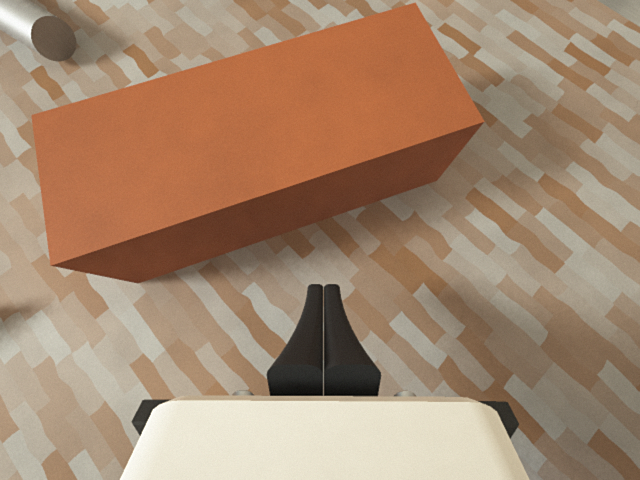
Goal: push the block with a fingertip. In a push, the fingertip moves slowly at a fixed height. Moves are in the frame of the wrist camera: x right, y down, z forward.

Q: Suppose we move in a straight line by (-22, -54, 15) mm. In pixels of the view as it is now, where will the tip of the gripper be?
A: (272, 159)

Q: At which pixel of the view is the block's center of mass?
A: (266, 153)

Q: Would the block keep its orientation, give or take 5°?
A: Yes.
